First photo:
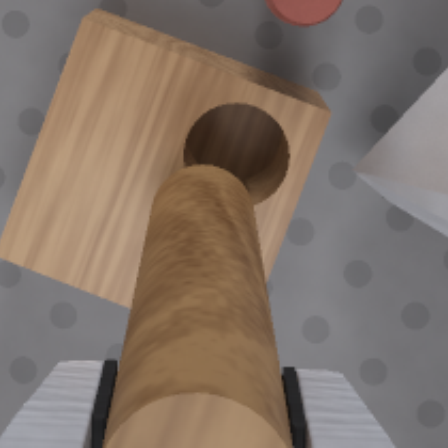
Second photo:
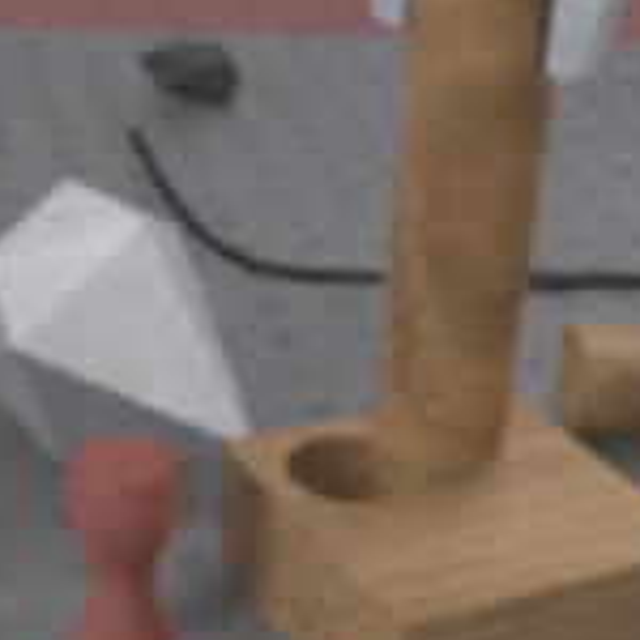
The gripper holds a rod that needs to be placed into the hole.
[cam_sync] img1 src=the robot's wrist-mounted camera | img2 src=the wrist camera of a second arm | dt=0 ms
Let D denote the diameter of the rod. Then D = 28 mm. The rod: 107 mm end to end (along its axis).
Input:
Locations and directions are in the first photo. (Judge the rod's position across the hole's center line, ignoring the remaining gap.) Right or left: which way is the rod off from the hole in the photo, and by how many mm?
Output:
Left, 9.9 mm
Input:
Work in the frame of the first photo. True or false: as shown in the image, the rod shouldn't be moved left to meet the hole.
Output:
True
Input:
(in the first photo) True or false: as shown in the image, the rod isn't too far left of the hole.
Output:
False
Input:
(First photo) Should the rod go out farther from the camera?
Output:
No
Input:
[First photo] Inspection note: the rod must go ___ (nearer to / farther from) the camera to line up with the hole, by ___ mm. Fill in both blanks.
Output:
Nearer to, 14.4 mm
